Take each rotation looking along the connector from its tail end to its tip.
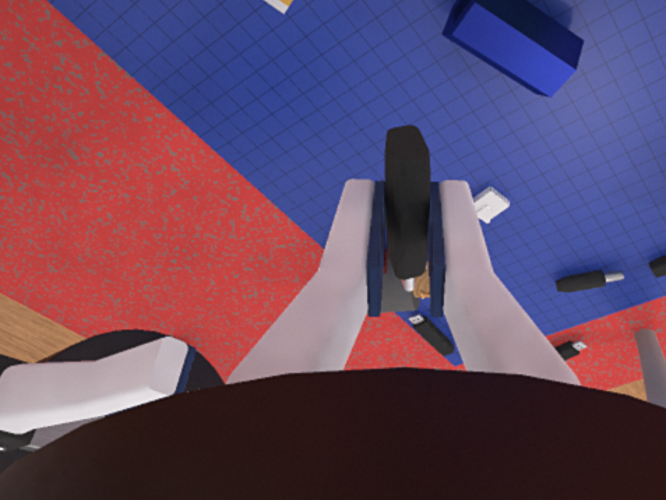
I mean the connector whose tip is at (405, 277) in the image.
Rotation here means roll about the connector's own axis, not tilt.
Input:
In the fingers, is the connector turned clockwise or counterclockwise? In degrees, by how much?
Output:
17.1° counterclockwise
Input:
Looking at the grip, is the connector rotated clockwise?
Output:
No
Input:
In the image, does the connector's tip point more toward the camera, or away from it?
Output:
Away
